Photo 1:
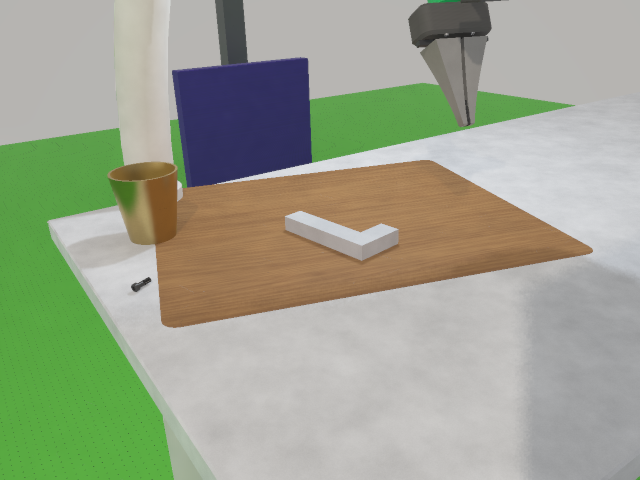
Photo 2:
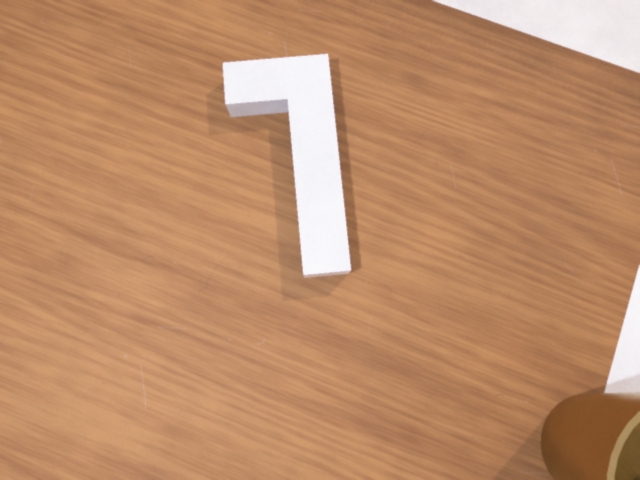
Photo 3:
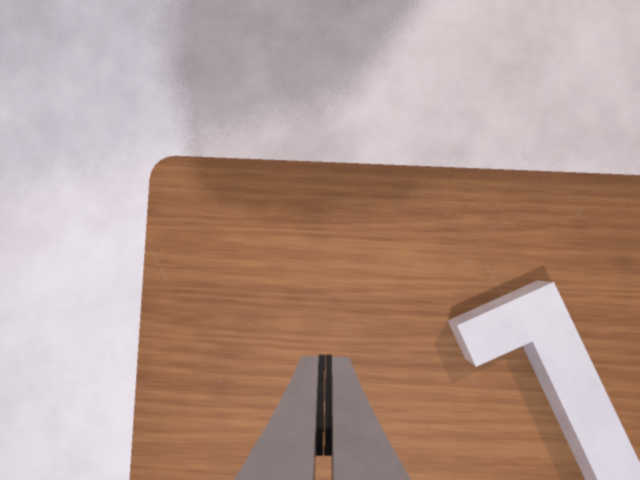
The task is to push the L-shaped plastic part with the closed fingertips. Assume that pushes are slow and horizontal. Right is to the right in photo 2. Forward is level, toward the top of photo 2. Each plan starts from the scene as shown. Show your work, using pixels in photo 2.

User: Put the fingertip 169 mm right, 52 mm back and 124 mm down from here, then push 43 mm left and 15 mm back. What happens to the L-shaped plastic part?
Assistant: Center of mass: (302, 147)
Path: (373, 97) to (304, 118)
Looking along the push, its line passes 16 mm right of the center of mass.
Pushing on the right turns it counterclockwise.
Answer: It slides, and turns counterclockwise by about 20° (seen from above).

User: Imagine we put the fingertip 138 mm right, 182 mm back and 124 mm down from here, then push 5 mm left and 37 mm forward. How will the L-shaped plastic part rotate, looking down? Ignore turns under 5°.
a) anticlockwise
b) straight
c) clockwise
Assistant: Center of mass: (302, 147)
Path: (324, 306) to (316, 244)
The line of the push goes through the center of mass.
That leaves almost no lever to turn it.
Answer: b

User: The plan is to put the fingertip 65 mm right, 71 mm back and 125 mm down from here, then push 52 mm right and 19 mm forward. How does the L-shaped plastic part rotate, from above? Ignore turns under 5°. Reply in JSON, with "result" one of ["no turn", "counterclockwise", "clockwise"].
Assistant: Center of mass: (302, 147)
Path: (207, 125) to (291, 97)
Looking along the push, its line passes 32 mm left of the center of mass.
Pushing on the left turns it clockwise.
Answer: {"result": "clockwise"}

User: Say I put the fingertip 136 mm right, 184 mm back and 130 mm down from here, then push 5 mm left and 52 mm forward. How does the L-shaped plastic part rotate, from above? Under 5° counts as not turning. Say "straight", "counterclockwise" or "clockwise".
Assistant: Center of mass: (302, 147)
Path: (321, 311) to (312, 224)
Looking along the push, its line passes 2 mm right of the center of mass.
That leaves almost no lever to turn it.
Answer: straight

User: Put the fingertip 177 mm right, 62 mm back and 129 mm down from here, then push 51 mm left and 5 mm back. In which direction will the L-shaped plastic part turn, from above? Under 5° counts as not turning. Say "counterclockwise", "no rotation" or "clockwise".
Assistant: Center of mass: (302, 147)
Path: (385, 116) to (304, 123)
Looking along the push, its line passes 16 mm right of the center of mass.
Pushing on the right turns it counterclockwise.
Answer: counterclockwise

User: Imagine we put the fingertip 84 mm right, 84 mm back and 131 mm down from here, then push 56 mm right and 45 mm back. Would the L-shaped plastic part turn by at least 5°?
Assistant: Center of mass: (302, 147)
Path: (238, 150) to (327, 220)
Looking along the push, its line passes 26 mm right of the center of mass.
Pushing on the right turns it counterclockwise.
Answer: Yes
